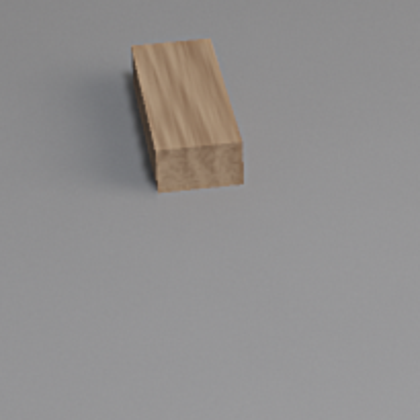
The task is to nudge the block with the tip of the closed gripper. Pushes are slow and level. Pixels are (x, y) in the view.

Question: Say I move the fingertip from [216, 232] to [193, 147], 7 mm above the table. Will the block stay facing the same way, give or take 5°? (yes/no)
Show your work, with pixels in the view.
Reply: In the view, it goes mostly up.
The center of mass is at [185, 112].
The push's line passes through the center of mass.
Pushing up, through the center of mass, slides it with almost no turn.
Answer: yes
